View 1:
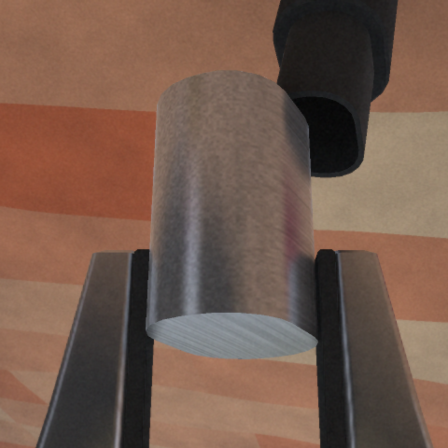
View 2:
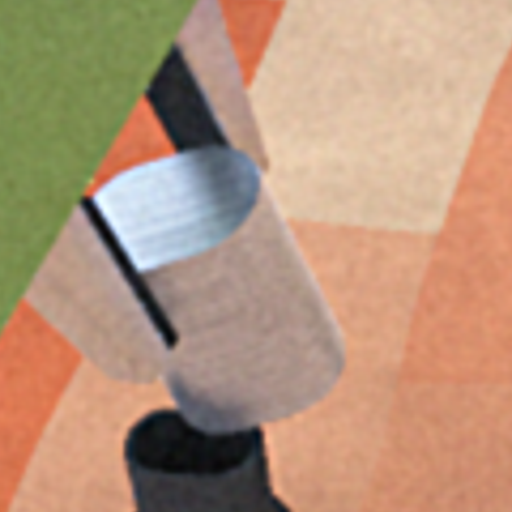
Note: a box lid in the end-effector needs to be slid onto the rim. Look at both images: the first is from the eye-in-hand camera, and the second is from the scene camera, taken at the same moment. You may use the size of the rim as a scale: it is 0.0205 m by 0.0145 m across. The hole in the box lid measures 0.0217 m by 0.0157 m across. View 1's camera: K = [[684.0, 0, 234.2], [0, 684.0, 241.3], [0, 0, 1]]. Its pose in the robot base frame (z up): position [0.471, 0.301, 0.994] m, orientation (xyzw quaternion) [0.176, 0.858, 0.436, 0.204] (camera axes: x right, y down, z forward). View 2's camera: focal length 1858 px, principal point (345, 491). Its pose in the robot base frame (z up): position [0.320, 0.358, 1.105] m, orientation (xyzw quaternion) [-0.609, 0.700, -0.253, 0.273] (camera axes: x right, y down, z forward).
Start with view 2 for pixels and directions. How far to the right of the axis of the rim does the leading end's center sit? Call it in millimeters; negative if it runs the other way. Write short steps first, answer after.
Leading end at (261, 373), rim at (193, 442)
Gap along the axis ≈ 3.7 mm
Pushed straight on, it lands at (264, 391)
Its miss has a component of 78.4 px to the right
Scale that way ≈ 6.85 px/mm
Offset = 78.4 / 6.85 = 11.4 mm
Final answer: +11.4
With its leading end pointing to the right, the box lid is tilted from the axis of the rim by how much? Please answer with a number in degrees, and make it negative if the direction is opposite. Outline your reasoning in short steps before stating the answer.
Leading end at (261, 373)
30 mm back along its center line: (181, 234)
If it were straight, that would be at (238, 210)
The difference has a component of 59.8 px to the left
At about 7.44 px/mm, that's 59.8 / 7.44 = 8.0 mm
Its rear end leans asin(8.0 / 30) = 15° that way, so its leading end points to the right
Final answer: +15
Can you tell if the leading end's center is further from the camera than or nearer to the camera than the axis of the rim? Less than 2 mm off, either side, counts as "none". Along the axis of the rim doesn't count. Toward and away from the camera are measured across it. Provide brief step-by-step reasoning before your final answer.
View 2: leading end at (261, 373), rim at (193, 442)
View 1: leading end at (234, 119), rim at (317, 137)
Let g be the gap along the axis, d the offset away from view 2's camera, and s the offset to the right in view 2
s ≈ 11.4 mm
In view 2 it looks 8.1 mm out along the axis: 0.72 g + 0.7 d - 0.02 s = 8.1
In view 1 it looks -13.1 mm across the axis (right is positive): -0.84 d - 0.55 s = -13.1
Solving: g = 3.7 mm, d = 8.1 mm
Final answer: Further
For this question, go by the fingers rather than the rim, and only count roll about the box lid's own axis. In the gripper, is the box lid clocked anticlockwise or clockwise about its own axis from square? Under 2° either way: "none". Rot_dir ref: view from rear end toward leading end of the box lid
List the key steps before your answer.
Across its leading end, its midline runs from (178, 396) to (346, 349)
Square in the fingers, that would run from (187, 364) to (339, 382)
So it's rolled about 27° anticlockwise
Final answer: Anticlockwise
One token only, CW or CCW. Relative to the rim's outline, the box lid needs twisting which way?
CW
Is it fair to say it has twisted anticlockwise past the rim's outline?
Yes
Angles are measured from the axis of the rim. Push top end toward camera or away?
away
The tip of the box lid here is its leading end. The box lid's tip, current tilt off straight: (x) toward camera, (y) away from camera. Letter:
y
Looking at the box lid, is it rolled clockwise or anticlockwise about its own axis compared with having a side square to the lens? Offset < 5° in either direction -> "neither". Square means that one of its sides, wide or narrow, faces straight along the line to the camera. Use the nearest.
Clockwise
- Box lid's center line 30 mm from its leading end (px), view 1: (234, 304)
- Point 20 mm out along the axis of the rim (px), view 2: (174, 339)
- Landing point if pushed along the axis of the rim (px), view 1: (239, 102)
